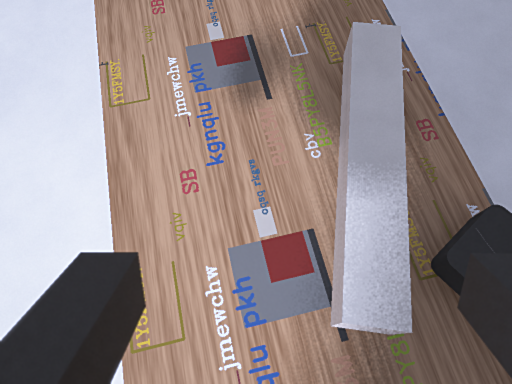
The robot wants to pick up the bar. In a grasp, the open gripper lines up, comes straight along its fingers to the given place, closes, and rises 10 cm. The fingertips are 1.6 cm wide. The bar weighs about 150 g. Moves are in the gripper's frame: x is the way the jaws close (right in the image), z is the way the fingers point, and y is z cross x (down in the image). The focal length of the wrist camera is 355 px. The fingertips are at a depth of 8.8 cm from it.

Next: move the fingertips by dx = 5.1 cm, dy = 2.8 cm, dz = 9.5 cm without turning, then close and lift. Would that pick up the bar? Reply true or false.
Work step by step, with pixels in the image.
Open fingertips: (302, 216) and (451, 216)
Their height above the table: 2.4 cm
Way in: clear.
The fingers overlap it by 1.4 cm from their tips.
Width at the pads: 3.2 cm
Once gripped, the pads press on it about 10° from head-on.
Weight: about 150 g
Center of mass: (369, 159)
The pads can hold that.
Answer: true
